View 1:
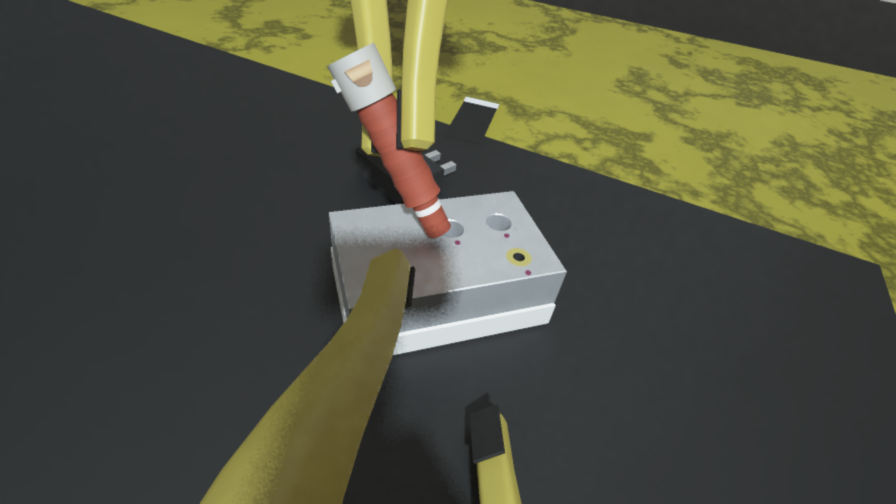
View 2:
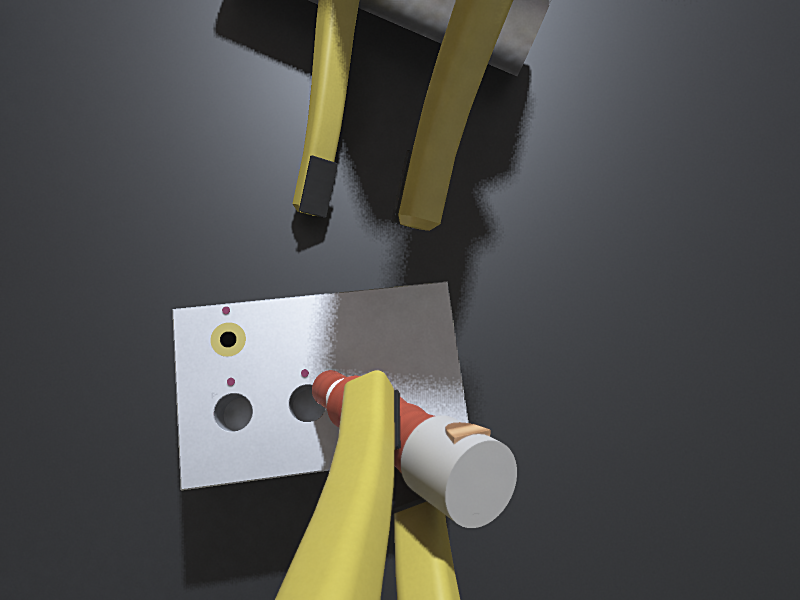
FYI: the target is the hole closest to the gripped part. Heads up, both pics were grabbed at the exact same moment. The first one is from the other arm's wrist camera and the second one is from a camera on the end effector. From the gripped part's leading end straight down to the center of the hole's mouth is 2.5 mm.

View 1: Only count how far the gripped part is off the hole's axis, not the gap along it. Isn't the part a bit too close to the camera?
Yes
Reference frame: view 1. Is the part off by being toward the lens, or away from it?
Toward the lens, 5.0 mm.
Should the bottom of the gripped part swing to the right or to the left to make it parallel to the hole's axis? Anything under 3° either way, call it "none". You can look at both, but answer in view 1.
Left
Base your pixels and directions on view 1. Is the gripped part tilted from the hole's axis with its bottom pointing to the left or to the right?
Right
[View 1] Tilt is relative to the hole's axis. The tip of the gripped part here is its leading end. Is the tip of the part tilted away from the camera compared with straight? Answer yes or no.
no
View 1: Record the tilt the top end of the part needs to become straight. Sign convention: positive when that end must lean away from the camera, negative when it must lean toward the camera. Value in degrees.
-14°
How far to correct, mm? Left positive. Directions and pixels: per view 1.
-3.9 mm
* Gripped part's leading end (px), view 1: [439, 231]
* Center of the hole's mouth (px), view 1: [450, 228]
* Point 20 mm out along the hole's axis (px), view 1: [457, 182]
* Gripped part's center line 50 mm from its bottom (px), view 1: [370, 93]
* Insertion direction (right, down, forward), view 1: [-0.10, 0.72, 0.69]
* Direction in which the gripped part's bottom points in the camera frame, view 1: [0.41, 0.81, 0.43]
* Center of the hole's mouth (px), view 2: [307, 403]
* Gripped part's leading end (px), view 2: [327, 387]
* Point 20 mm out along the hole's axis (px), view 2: [303, 397]
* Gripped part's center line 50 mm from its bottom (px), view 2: [442, 458]
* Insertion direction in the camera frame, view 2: [-0.09, 0.23, 0.97]
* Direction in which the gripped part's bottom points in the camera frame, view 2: [-0.52, -0.14, 0.85]
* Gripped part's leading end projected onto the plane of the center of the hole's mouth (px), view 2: [327, 388]
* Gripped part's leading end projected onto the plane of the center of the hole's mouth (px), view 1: [438, 236]
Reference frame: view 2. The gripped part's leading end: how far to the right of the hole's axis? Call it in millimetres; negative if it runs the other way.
5.0
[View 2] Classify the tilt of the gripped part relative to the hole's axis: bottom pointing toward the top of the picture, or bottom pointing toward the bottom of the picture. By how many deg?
Up, 20°
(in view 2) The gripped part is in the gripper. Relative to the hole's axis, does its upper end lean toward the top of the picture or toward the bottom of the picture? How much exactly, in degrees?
Down, 20°
